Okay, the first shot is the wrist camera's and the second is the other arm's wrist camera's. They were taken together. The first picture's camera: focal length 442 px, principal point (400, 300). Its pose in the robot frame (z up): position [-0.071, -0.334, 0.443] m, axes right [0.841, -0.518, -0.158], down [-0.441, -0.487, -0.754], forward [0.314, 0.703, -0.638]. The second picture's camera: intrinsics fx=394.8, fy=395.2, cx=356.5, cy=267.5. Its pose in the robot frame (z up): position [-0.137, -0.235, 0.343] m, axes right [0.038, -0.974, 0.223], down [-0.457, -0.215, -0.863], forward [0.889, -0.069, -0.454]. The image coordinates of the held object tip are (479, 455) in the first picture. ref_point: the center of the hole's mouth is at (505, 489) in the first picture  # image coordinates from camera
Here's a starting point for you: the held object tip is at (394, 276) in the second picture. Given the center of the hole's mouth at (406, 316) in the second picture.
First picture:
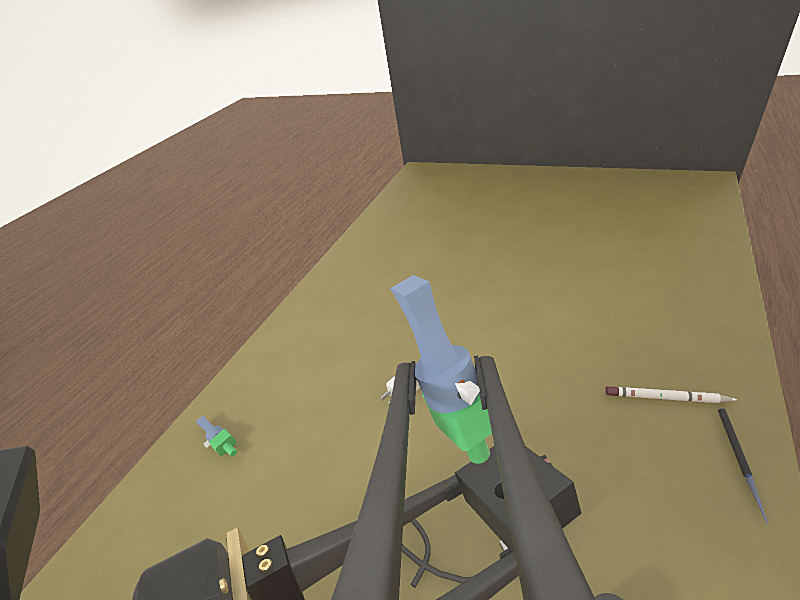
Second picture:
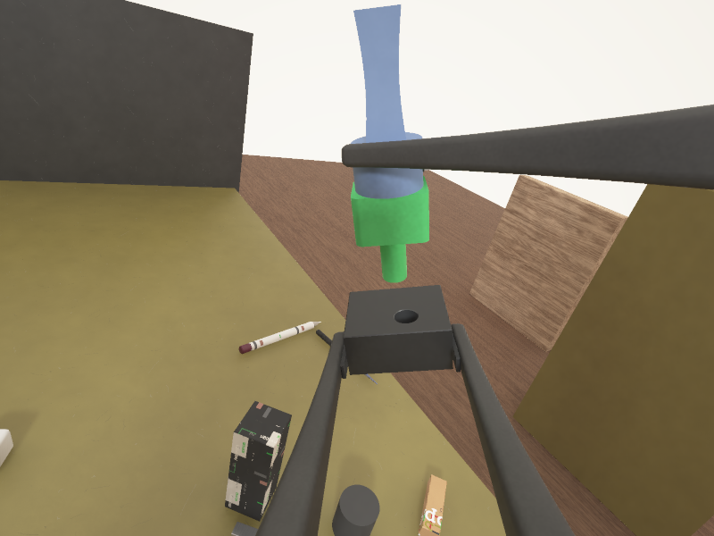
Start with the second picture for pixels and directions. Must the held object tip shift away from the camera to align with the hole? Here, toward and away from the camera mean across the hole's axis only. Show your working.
The second picture: leading end at (394, 276), hole at (406, 316)
The first picture: leading end at (479, 455), hole at (505, 489)
Let g be the gap along the axis, d the offset away from the second picture's camera, and s the offset to the right in the second picture
s ≈ -2.7 mm
In the second picture it looks 13.8 mm out along the axis: 0.83 g + 0.56 d + 0.01 s = 13.8
In the first picture it looks -5.3 mm across the axis (right is positive): 0.91 d + 0.41 s = -5.3
Solving: g = 19.8 mm, d = -4.6 mm
Answer: yes

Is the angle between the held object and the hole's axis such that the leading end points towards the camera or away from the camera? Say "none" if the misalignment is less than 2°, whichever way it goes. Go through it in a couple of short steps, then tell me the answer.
If it were straight, the held object would be seen about 61° from end-on
It's seen about 58° from end-on
Its back end leans 61 - 58 = 3° towards the camera, so its leading end points away from the camera
Answer: away

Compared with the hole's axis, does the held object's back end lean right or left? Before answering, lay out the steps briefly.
Leading end at (394, 276)
50 mm back along its center line: (385, 126)
If it were straight, that would be at (380, 125)
The difference has a component of 4.6 px right
At about 3.51 px/mm, that's 4.6 / 3.51 = 1.3 mm
Its back end leans asin(1.3 / 50) = 1° that way, so its leading end points left
Answer: right

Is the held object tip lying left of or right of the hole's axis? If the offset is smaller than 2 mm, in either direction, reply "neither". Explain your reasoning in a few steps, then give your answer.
Leading end at (394, 276), hole at (406, 316)
Gap along the axis ≈ 19.9 mm
Pushed straight in, it lands at (399, 323)
Its miss has a component of 7.4 px left
Scale that way ≈ 2.69 px/mm
Offset = 7.4 / 2.69 = 2.8 mm
Answer: left

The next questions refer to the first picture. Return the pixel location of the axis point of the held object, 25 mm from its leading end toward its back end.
(459, 407)

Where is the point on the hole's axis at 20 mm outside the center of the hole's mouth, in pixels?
(492, 452)

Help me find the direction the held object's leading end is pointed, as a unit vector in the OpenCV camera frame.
[0.36, 0.84, 0.40]

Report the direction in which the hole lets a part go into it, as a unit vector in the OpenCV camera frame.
[0.33, 0.88, 0.36]

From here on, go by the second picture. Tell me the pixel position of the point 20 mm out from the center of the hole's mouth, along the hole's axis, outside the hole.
(402, 269)

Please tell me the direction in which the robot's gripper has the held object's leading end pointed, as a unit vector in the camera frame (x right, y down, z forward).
[0.10, 0.86, 0.50]

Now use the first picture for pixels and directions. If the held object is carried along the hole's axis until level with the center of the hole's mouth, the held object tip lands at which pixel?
(492, 491)

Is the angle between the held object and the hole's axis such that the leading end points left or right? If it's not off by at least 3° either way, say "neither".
neither
